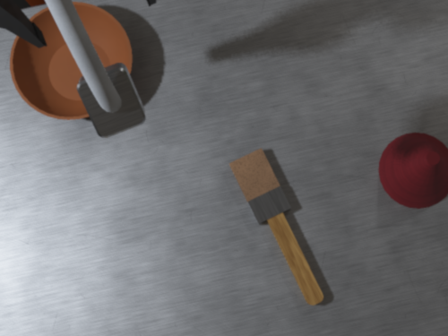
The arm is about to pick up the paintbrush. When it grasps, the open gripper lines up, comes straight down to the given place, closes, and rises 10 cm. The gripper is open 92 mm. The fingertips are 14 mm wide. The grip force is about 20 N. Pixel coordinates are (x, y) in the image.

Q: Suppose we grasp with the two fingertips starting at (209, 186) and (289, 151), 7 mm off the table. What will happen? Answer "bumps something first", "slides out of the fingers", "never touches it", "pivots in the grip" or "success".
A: success
